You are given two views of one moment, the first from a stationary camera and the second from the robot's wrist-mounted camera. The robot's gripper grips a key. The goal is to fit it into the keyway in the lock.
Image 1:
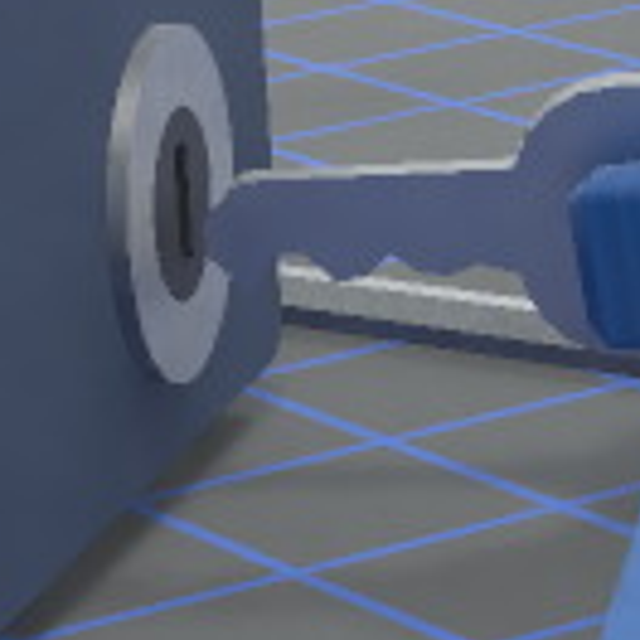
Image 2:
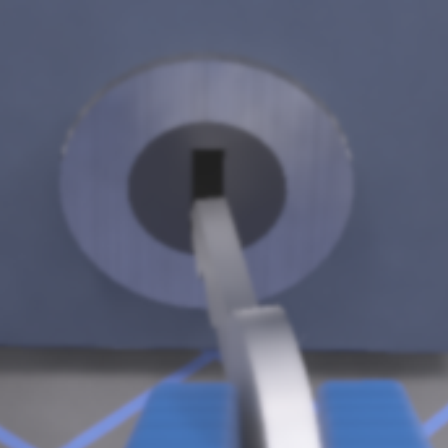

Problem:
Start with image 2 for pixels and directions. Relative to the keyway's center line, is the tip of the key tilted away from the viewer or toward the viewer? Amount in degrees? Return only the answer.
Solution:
Away, 1 degree

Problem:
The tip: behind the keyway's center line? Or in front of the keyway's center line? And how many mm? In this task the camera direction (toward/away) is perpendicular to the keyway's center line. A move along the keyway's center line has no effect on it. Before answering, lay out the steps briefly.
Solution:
Image 2: tip at (206, 222), keyway at (207, 190)
Image 1: tip at (207, 234), keyway at (182, 203)
Let g be the gap along the axis, d the offset away from image 2's camera, and s the offset to the right in image 2
s ≈ -0.1 mm
In image 2 it looks 2.9 mm out along the axis: 0.54 g + 0.84 d = 2.9
In image 1 it looks 1.9 mm out along the axis: 0.95 g + 0.08 d + 0.29 s = 1.9
Solving: g = 1.8 mm, d = 2.3 mm
So: Behind, 2.3 mm

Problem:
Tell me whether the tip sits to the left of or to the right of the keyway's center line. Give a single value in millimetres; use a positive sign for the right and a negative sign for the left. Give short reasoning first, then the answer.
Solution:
Tip at (206, 222), keyway at (207, 190)
Gap along the axis ≈ 1.8 mm
Pushed straight in, it lands at (206, 211)
Its miss has a component of 1.1 px to the left
Scale that way ≈ 10.83 px/mm
Offset = 1.1 / 10.83 = 0.1 mm
So: -0.1
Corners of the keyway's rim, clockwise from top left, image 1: (172, 149), (184, 139), (192, 257), (181, 267)
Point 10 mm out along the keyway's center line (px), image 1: (311, 204)
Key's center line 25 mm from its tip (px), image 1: (540, 218)
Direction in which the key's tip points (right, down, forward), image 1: [-0.98, 0.06, 0.17]
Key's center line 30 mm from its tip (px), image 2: (265, 424)
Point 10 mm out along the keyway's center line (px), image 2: (207, 252)
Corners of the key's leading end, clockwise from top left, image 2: (191, 212), (220, 209), (221, 232), (192, 235)
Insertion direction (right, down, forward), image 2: [-0.07, -0.62, 0.78]
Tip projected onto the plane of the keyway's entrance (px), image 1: (184, 234)
